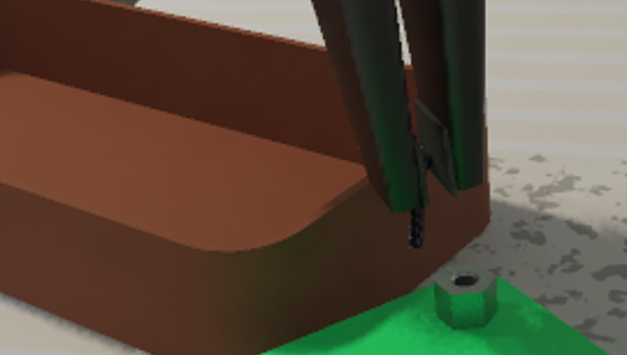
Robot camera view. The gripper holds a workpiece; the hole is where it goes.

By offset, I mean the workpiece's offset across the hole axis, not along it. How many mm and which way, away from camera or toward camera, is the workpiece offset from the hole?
6 mm away from the camera.

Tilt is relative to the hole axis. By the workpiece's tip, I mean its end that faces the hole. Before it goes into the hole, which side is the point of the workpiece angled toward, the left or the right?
It's angled toward the left.

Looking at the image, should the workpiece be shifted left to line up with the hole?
No

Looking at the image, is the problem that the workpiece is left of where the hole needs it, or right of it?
It's left of it.
